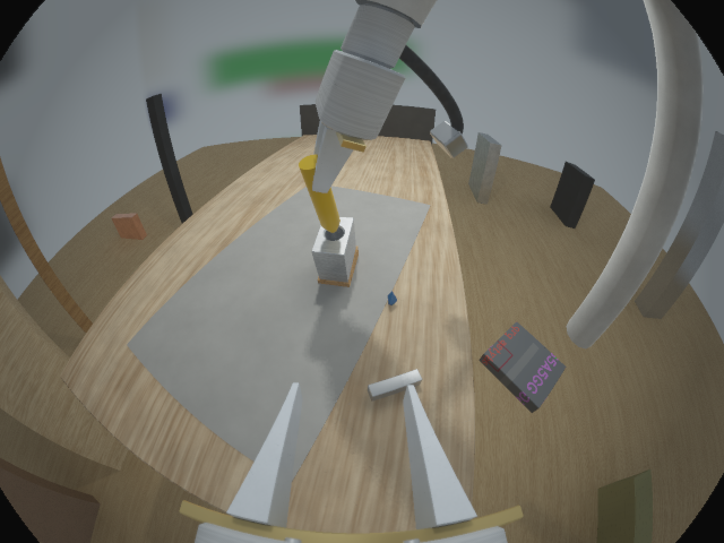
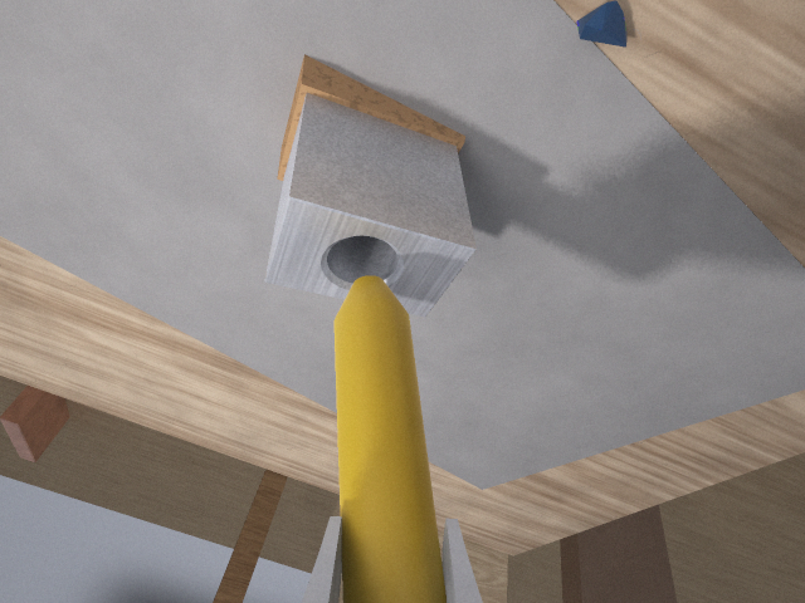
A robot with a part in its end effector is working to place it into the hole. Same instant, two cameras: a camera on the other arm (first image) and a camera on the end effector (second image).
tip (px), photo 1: [333, 229]
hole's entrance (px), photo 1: [333, 232]
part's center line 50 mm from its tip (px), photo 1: [323, 202]
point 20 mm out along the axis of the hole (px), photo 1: [332, 221]
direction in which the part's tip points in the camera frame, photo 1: [0.13, 0.48, 0.87]
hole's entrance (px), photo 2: [362, 265]
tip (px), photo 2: [368, 284]
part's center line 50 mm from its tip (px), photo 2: [380, 427]
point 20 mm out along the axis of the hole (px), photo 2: [362, 310]
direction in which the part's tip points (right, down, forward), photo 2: [-0.11, -0.84, 0.53]
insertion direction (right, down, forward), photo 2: [-0.04, -0.78, 0.62]
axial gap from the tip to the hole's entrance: 8.4 mm
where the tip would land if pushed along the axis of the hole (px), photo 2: [368, 266]
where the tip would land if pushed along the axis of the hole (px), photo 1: [333, 233]
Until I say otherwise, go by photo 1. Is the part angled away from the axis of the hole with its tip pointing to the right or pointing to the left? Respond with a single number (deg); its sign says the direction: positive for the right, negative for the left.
6
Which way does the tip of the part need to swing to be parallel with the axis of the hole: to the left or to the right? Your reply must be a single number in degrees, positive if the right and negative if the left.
-6
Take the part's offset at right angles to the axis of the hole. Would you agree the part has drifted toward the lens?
Yes
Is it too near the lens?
Yes
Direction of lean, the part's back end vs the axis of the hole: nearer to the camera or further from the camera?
nearer
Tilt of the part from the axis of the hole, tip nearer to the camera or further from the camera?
further
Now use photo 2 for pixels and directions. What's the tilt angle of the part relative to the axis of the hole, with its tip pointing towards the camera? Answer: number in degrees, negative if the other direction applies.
6
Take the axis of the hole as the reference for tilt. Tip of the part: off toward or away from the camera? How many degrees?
Toward, 6°
